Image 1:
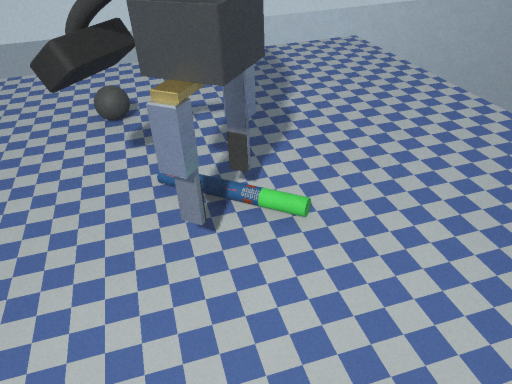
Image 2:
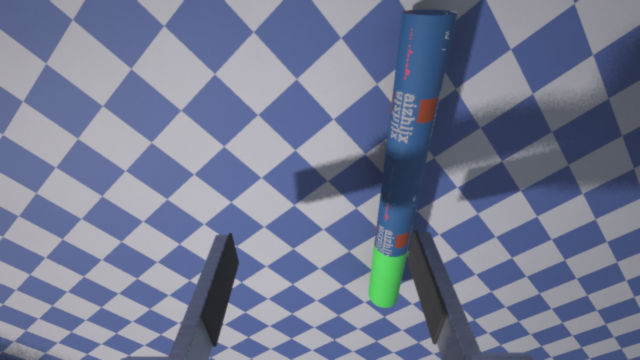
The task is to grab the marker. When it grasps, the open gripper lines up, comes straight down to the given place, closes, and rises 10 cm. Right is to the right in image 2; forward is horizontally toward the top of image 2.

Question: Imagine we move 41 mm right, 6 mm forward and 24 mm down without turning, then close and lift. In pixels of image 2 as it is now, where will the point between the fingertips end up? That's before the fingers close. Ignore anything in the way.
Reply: (414, 198)

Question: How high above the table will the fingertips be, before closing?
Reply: 5 mm

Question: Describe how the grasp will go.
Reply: It's held firmly, and lifts cleanly.

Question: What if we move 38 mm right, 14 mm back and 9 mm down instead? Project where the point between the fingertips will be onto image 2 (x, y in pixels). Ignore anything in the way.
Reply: (408, 254)

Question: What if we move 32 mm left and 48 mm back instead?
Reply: (255, 317)

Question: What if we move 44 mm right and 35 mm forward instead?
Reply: (456, 173)
